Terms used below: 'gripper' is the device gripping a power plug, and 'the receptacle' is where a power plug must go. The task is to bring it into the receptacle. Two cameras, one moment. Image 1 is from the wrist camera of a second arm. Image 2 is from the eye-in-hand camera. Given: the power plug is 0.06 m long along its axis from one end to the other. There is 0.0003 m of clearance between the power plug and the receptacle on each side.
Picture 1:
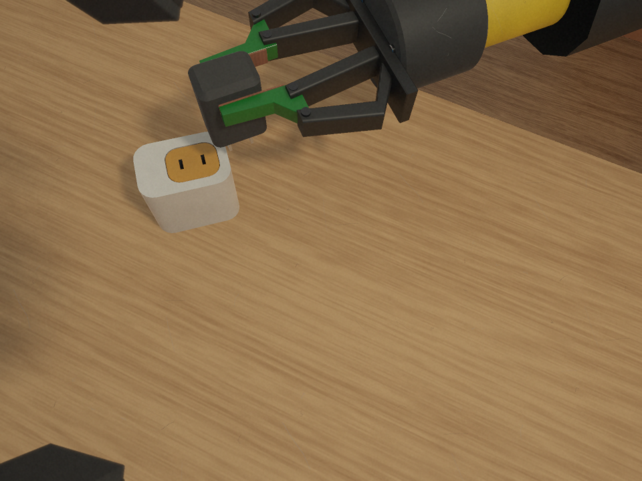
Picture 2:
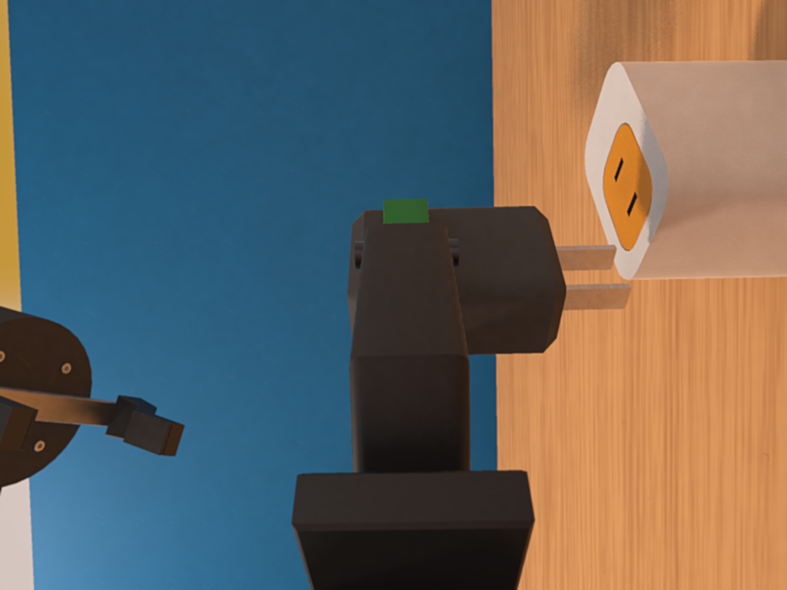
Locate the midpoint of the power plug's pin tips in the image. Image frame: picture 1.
[240, 143]

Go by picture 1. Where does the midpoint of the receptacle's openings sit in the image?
[192, 161]

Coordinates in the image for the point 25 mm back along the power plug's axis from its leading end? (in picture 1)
[233, 116]

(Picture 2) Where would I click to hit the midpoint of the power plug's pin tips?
[621, 276]

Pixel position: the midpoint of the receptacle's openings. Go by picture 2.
[625, 186]

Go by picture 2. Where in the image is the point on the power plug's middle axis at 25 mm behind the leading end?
[508, 278]

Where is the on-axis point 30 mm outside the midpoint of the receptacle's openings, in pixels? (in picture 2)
[505, 188]

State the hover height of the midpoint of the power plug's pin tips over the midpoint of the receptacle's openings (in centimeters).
0.8

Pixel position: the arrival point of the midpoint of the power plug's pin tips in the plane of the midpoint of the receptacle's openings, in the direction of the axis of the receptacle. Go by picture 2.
[658, 275]

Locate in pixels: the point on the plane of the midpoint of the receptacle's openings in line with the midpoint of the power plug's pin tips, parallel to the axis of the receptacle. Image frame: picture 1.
[241, 151]

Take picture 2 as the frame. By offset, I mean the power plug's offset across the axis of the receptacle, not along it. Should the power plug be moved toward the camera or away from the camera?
away from the camera

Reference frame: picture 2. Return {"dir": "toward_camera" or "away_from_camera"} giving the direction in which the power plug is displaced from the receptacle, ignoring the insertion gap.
{"dir": "toward_camera"}

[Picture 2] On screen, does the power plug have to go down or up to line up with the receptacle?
Up

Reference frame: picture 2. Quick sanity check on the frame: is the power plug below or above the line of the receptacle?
Below

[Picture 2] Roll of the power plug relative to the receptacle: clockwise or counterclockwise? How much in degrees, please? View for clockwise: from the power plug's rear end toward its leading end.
7 degrees counterclockwise

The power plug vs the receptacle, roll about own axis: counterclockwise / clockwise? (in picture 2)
counterclockwise

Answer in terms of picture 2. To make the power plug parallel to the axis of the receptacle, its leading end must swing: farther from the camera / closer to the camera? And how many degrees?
3 degrees farther

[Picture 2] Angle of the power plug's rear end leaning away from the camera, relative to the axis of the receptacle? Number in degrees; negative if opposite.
3

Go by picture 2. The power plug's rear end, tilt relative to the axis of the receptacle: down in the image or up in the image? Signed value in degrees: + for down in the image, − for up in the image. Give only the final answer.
0
